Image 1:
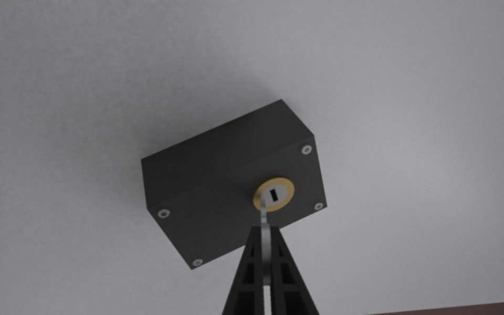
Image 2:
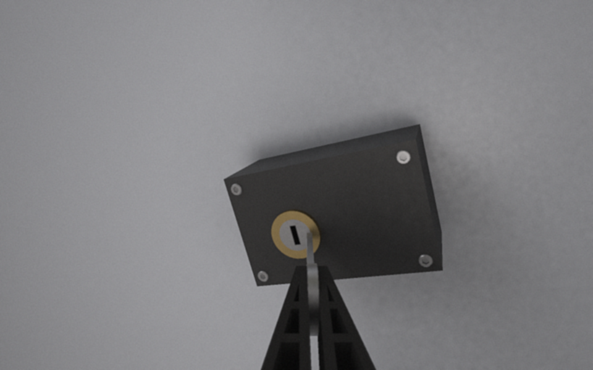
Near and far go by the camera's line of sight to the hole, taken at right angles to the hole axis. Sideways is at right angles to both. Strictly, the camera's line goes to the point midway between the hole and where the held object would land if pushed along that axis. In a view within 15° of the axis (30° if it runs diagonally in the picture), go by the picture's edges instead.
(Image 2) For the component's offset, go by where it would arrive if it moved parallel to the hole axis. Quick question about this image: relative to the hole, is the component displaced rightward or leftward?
It's displaced rightward.
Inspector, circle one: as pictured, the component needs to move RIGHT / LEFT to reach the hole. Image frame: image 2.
Left
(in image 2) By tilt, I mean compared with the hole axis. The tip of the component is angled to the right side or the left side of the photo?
It is angled to the left side.
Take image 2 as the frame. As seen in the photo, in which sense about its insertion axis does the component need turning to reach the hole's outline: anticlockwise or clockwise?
anticlockwise
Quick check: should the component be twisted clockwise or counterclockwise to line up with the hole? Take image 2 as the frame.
counterclockwise
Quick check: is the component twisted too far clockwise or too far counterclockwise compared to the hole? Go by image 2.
clockwise
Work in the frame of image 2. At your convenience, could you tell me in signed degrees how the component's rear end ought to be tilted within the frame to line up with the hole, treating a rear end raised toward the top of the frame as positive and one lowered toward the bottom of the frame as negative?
+10°
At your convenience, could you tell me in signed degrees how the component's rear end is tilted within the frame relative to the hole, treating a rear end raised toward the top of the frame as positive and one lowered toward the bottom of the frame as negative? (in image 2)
-10°
